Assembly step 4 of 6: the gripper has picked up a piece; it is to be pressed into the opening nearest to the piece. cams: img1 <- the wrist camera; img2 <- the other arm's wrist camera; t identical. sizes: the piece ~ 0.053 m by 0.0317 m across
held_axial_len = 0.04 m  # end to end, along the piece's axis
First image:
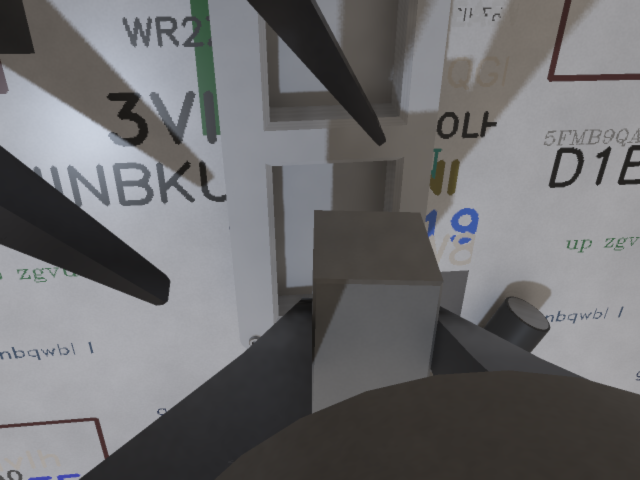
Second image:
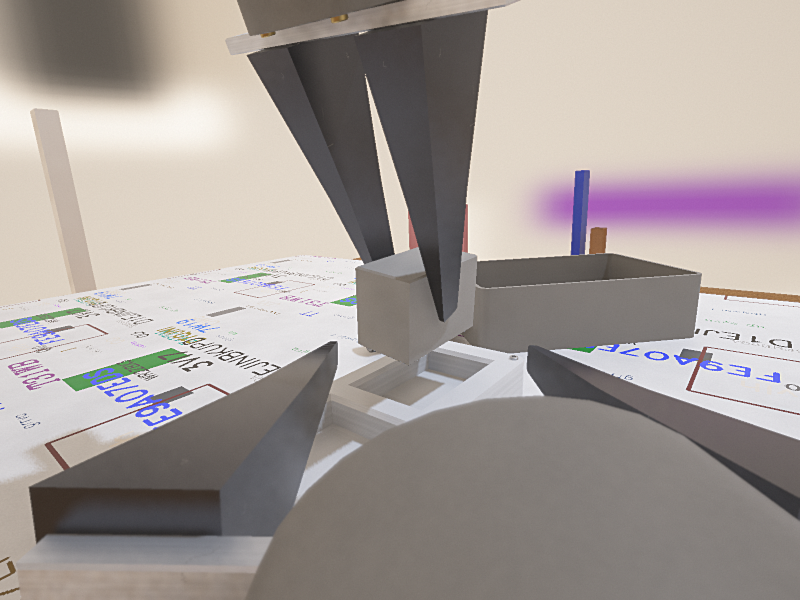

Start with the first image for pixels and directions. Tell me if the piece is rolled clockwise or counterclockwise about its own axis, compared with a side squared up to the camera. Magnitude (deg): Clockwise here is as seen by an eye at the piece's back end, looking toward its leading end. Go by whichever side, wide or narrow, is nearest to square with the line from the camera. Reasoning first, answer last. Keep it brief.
Across its leading end, its midline runs from [315, 283] to [408, 285]
Square to the camera, that would run from [315, 289] to [408, 279]
So it's rolled about 9° clockwise
So: clockwise, 9 degrees

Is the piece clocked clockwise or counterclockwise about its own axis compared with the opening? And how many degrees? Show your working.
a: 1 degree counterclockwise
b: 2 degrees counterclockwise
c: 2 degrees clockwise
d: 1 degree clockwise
Across its leading end, its midline runs from [315, 283] to [408, 285]
Matched to the opening, that would run from [315, 284] to [408, 284]
So it's rolled about 2° clockwise
So: c

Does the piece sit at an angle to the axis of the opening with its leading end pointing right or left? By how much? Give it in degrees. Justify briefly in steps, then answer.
Leading end at [361, 284]
30 mm back along its center line: [368, 343]
If it were straight, that would be at [380, 349]
The difference has a component of 10.1 px left
At about 3.6 px/mm, that's 10.1 / 3.6 = 2.8 mm
Its back end leans asin(2.8 / 30) = 5° that way, so its leading end points right
So: right, 5 degrees

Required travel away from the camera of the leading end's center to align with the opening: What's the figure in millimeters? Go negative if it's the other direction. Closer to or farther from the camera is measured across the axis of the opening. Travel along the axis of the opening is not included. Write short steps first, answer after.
The first image: leading end at [361, 284], opening at [334, 246]
The second image: leading end at [417, 335], opening at [424, 372]
Let g be the gap along the axis, d the offset away from the first image's camera, and s the offset to the right in the first image
s ≈ 5.6 mm
In the first image it looks 13.8 mm out along the axis: 0.57 g + 0.82 d - 0.02 s = 13.8
In the second image it looks 18.1 mm out along the axis: 0.92 g + 0.37 d + 0.15 s = 18.1
Solving: g = 16.6 mm, d = 5.4 mm
So: -5.4

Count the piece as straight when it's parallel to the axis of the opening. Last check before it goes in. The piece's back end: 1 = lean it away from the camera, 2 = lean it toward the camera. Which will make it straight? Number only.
1
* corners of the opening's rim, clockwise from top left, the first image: [272, 169], [397, 162], [385, 311], [279, 319]
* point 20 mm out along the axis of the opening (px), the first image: [342, 282]
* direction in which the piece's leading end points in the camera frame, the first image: [0.00, -0.48, 0.88]
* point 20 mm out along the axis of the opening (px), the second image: [423, 333]
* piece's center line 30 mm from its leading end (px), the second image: [418, 279]
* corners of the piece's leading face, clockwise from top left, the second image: [360, 345], [424, 312], [470, 327], [408, 365]
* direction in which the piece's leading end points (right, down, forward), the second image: [0.00, 0.93, 0.37]
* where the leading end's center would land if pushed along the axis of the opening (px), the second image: [418, 366]
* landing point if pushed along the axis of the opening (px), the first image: [353, 255]

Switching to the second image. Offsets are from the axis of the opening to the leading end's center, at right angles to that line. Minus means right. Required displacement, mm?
-3.0 mm
